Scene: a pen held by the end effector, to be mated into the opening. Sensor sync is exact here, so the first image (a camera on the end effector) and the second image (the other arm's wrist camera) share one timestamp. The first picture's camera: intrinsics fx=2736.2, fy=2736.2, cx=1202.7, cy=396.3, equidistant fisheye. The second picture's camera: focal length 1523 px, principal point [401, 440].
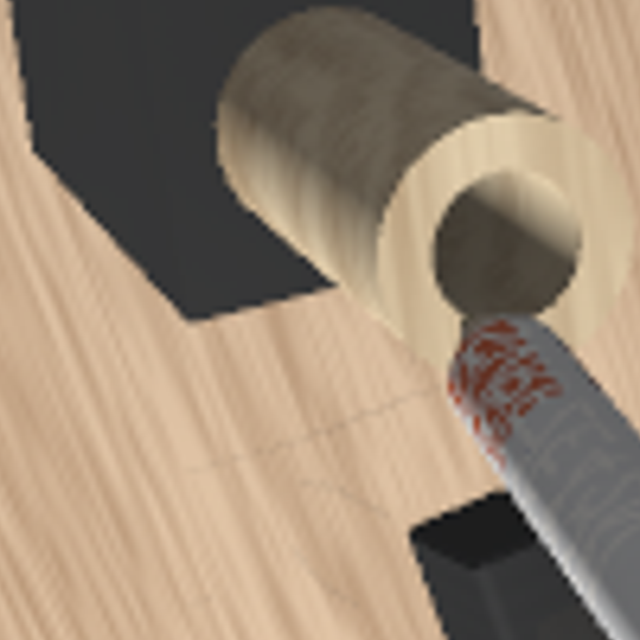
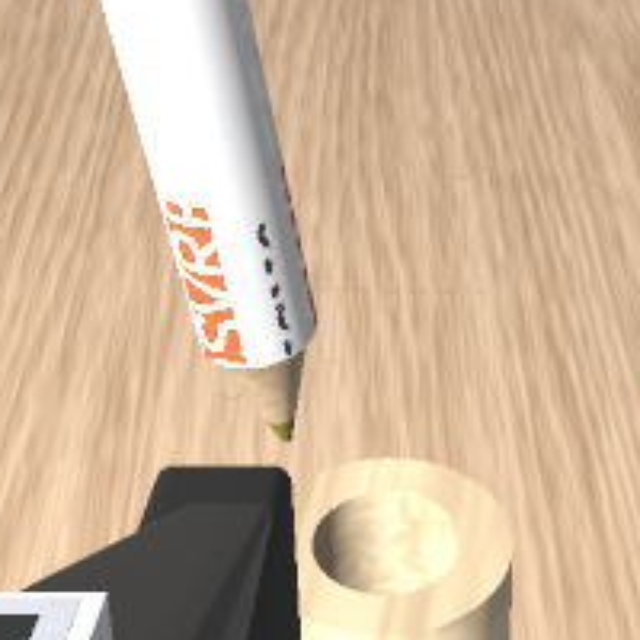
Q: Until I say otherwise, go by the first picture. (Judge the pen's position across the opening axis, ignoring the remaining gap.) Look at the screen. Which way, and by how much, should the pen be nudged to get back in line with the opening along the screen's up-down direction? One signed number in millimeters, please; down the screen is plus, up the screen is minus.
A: -1.1 mm
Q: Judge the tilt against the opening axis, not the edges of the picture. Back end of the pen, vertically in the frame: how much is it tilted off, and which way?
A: 4°, down
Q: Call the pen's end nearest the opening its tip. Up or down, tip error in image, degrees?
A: Up 4°
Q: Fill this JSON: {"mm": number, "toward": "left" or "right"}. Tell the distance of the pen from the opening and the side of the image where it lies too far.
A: {"mm": 7.5, "toward": "left"}
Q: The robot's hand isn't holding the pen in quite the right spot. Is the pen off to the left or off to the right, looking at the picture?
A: It's off to the left.
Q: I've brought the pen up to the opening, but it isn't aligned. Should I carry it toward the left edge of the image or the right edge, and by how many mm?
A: The right edge, 7.5 mm
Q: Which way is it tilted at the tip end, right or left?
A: right
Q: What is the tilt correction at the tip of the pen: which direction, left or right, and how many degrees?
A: Left, 6°
